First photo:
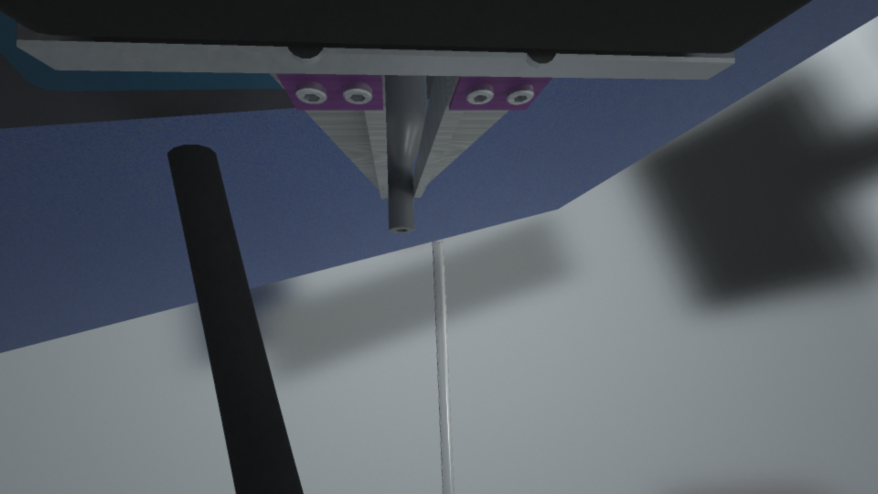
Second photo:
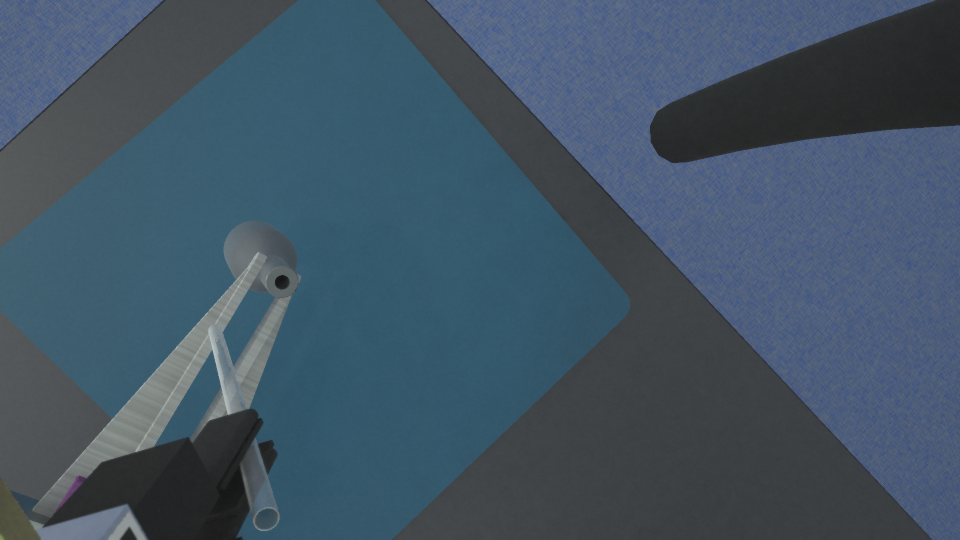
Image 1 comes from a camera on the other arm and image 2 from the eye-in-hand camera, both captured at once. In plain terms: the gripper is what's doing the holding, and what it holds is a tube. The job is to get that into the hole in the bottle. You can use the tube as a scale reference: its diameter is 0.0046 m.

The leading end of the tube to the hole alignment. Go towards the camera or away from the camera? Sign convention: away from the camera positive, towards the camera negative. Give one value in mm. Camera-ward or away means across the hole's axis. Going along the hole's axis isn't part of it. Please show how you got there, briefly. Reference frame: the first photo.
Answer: The first photo: tip at x=437, y=242, hole at x=401, y=230
The second photo: tip at x=215, y=330, hole at x=282, y=282
Let g be the gap along the axis, d the offset away from the first photo's camera, and s the offset to the right in the first photo
s ≈ 16.0 mm
In the first photo it looks 5.1 mm out along the axis: 0.97 g + 0.25 d - 0.01 s = 5.1
In the second photo it looks -29.2 mm across the axis (right is positive): 0.9 d - 0.43 s = -29.2
Solving: g = 11.8 mm, d = -24.8 mm
=> 24.8
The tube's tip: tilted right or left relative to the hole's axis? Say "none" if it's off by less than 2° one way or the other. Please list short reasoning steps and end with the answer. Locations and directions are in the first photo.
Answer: Tip at x=437, y=242
50 mm back along its center line: x=443, y=367
If it were straight, that would be at x=443, y=368
The difference has a component of 0.5 px left
At about 2.57 px/mm, that's 0.5 / 2.57 = 0.2 mm
Its tail end leans asin(0.2 / 50) = 0° that way
=> none
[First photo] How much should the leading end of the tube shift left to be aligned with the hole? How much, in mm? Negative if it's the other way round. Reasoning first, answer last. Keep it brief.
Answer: Tip at x=437, y=242, hole at x=401, y=230
Gap along the axis ≈ 11.8 mm
Pushed straight in, it lands at x=436, y=215
Its miss has a component of 34.9 px right
Scale that way ≈ 2.19 px/mm
Offset = 34.9 / 2.19 = 15.9 mm
=> 15.9
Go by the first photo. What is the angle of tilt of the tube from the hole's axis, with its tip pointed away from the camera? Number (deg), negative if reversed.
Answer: 0
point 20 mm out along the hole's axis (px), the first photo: x=402, y=270
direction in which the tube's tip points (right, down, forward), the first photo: [-0.04, -0.98, 0.19]
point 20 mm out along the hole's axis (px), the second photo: x=290, y=292
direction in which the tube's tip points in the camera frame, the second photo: [-0.42, -0.16, 0.90]
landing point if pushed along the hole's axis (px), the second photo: x=213, y=322
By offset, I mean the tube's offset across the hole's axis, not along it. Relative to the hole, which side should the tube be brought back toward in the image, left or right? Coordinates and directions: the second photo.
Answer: Right
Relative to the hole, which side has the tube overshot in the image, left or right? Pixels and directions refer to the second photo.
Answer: Left
